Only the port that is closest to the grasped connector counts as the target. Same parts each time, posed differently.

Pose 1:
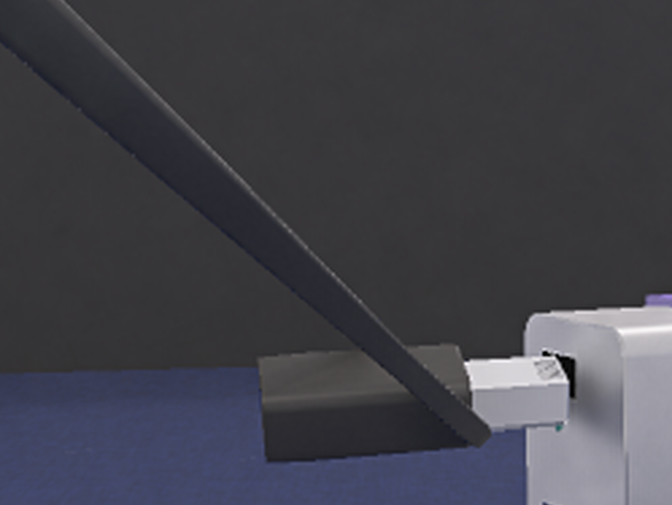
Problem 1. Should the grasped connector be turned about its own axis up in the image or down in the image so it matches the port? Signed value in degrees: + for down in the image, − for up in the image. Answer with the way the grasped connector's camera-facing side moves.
-14
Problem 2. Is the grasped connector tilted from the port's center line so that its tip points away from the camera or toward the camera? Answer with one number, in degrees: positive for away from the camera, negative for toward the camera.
-17
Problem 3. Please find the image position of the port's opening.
x=558, y=374
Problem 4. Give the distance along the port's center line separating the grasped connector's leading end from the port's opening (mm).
2.0 mm

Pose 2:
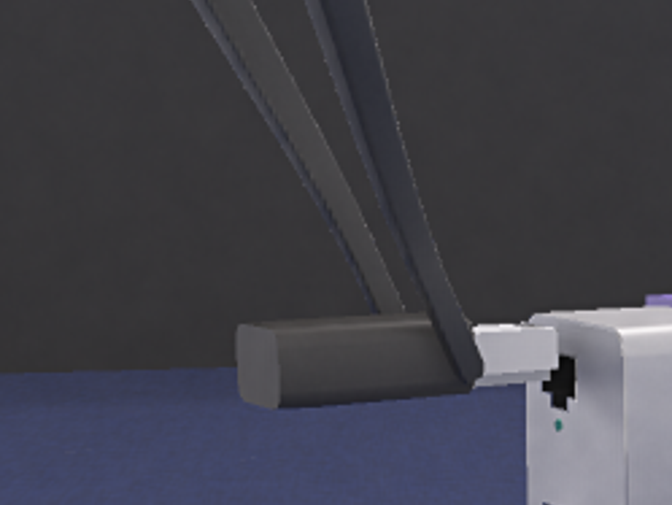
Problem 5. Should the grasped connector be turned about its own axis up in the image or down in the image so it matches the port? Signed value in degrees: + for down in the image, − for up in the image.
2
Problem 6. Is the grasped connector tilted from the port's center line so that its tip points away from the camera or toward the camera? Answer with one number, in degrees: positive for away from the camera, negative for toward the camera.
0
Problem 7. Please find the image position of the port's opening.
x=558, y=374
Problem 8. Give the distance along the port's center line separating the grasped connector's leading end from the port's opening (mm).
2.9 mm
